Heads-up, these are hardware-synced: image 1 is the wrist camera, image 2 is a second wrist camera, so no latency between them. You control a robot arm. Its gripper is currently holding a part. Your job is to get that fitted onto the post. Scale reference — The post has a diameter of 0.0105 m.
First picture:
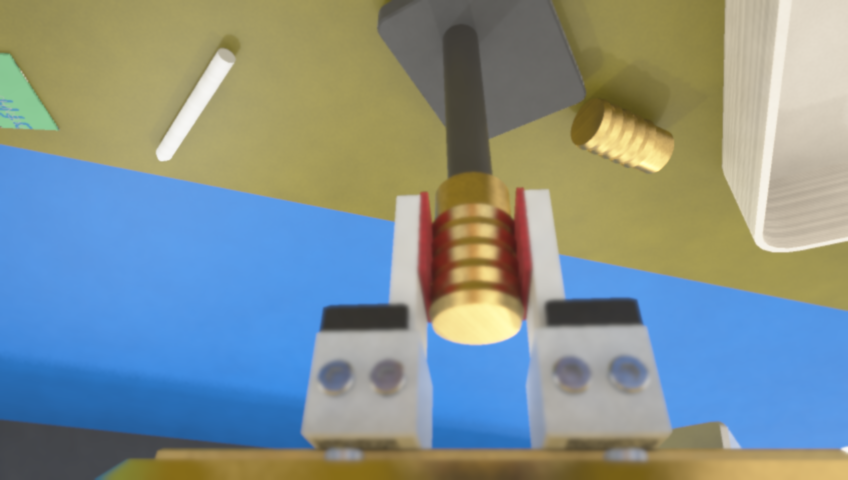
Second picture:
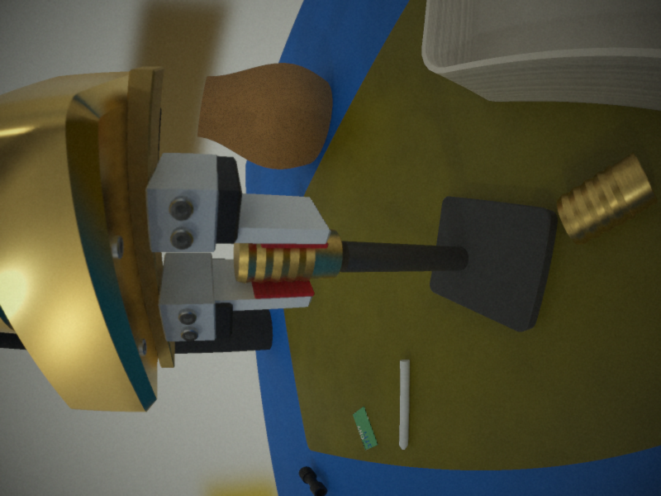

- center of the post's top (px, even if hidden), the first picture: [471, 190]
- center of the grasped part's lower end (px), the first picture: [471, 196]
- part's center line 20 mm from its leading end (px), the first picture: [474, 272]
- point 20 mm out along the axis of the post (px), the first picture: [476, 263]
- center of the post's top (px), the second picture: [342, 256]
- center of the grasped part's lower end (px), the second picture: [332, 253]
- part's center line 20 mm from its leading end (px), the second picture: [274, 253]
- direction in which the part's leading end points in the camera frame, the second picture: [0.91, 0.00, 0.41]
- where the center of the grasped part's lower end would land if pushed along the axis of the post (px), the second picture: [340, 253]
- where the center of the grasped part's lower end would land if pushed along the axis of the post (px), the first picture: [471, 186]

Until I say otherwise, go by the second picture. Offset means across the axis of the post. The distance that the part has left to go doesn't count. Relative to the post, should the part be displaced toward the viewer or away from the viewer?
Toward the viewer

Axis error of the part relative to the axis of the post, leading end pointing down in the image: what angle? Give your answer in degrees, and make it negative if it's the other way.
-1

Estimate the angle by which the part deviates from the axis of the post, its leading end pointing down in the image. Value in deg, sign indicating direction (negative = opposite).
-1

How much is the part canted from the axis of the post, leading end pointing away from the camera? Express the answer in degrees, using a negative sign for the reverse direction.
-1

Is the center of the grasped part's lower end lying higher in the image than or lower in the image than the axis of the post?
higher

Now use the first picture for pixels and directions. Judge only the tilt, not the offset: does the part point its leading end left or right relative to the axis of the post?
right

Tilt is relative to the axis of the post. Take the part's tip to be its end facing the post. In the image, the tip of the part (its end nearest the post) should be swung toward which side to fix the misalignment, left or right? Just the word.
left
